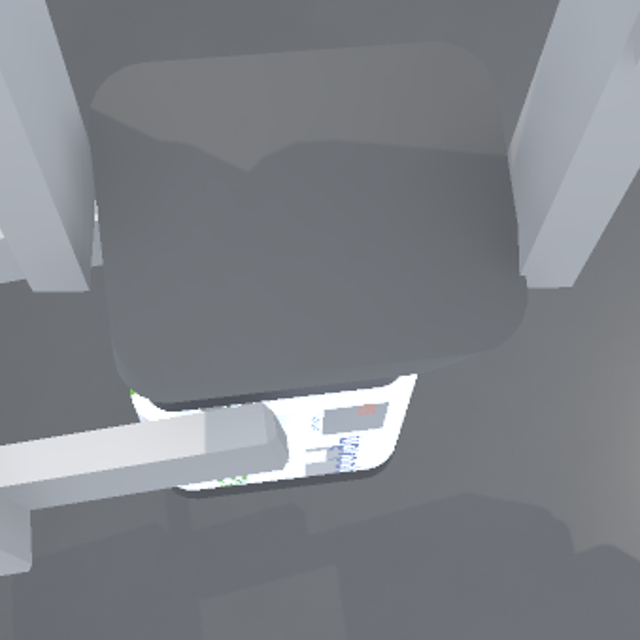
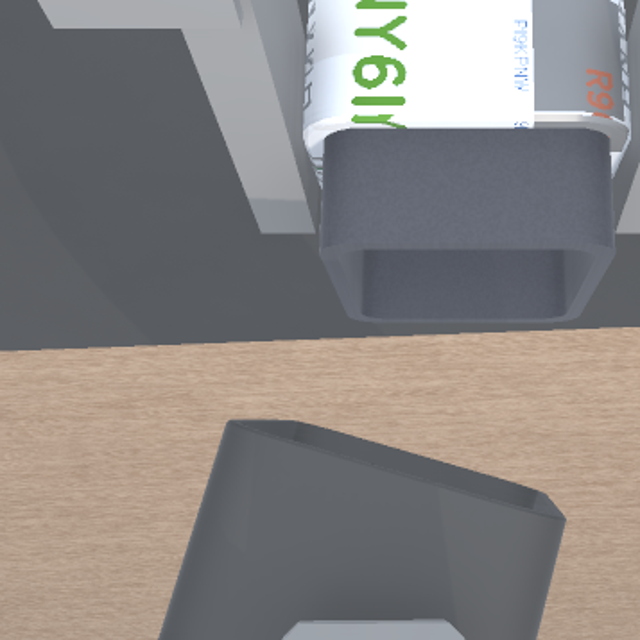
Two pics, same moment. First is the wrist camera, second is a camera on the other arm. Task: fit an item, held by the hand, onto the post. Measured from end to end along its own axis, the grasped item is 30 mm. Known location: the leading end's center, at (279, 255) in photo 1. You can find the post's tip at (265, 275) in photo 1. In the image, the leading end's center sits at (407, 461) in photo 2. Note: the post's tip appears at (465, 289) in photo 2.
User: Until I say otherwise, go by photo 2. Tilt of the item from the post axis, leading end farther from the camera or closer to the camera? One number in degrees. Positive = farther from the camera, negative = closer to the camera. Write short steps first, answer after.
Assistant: If it were straight, the item would be seen about 86° from end-on
It's seen about 93° from end-on
Its back end leans 93 - 86 = 7° farther from the camera, so its leading end points closer to the camera
Answer: -7

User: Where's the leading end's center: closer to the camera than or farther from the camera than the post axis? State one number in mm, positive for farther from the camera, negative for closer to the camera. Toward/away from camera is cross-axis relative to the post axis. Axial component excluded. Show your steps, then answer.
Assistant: Photo 2: leading end at (407, 461), post at (465, 289)
Photo 1: leading end at (279, 255), post at (265, 275)
Let g be the gap along the axis, d the offset away from photo 2's camera, and s the offset to the right in photo 2
s ≈ -7.7 mm
In photo 2 it looks 22.6 mm out along the axis: 0.97 g + 0.23 d + 0.01 s = 22.6
In photo 1 it looks 2.2 mm across the axis (right is positive): 1.0 d - 0.06 s = 2.2
Solving: g = 23.0 mm, d = 1.7 mm
Answer: +1.7

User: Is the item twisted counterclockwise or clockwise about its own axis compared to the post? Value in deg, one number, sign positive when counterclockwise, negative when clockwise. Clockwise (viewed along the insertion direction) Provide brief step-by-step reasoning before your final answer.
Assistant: Across its leading end, its midline runs from (262, 418) to (556, 504)
Matched to the post, that would run from (261, 418) to (556, 503)
So it's rolled about 1° counterclockwise
Answer: +1

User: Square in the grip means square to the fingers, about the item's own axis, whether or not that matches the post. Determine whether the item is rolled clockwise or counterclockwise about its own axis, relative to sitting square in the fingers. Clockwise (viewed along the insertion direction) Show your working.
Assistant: Across its leading end, its midline runs from (262, 418) to (556, 504)
Square in the fingers, that would run from (259, 419) to (554, 502)
So it's rolled about 7° counterclockwise
Answer: Counterclockwise

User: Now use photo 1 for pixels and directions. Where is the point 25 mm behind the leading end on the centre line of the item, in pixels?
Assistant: (305, 217)

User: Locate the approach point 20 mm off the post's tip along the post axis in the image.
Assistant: (262, 220)

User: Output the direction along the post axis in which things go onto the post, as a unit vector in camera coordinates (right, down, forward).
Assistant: [0.01, 0.38, 0.92]

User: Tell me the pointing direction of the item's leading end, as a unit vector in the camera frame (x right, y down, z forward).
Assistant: [-0.13, 0.13, 0.98]

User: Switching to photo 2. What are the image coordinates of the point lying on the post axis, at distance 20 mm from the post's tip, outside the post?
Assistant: (465, 437)

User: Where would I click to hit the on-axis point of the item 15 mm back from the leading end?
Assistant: (375, 575)

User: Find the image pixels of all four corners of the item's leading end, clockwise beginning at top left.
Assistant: (212, 418), (296, 419), (545, 491), (572, 523)

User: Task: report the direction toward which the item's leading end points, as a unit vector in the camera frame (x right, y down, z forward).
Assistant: [0.27, -0.95, 0.18]

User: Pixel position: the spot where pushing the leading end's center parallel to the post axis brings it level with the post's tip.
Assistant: (409, 291)

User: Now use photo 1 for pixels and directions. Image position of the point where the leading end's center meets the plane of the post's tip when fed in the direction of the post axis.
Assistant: (280, 315)
